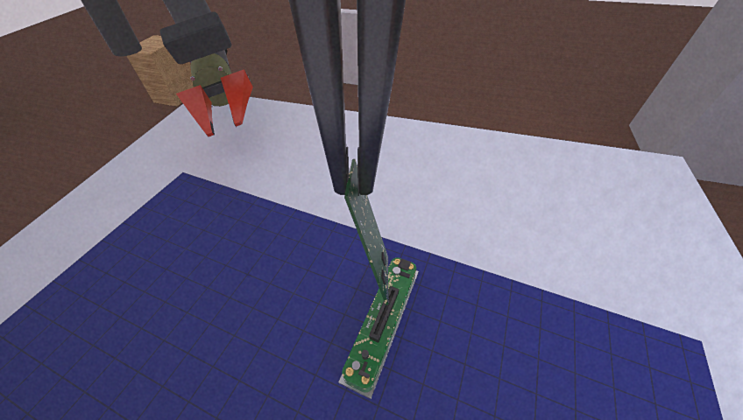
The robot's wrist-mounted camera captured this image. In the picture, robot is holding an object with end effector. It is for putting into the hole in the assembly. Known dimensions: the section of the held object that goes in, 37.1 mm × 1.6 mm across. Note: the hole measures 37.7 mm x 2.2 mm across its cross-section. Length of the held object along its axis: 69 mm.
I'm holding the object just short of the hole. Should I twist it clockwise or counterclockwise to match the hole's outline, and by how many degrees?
Clockwise, 23 degrees.
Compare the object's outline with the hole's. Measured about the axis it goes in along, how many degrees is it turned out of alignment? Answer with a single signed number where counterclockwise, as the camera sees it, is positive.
+23 degrees
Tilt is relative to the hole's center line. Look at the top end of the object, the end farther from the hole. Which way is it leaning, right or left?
Left
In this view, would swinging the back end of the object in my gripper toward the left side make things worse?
Yes
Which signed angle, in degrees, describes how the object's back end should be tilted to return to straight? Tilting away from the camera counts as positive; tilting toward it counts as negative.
-14°
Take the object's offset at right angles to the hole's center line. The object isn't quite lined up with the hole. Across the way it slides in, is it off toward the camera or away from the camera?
toward
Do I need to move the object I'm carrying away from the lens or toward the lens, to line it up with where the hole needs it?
I need to move it away from the lens.
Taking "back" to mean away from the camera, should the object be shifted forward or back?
back
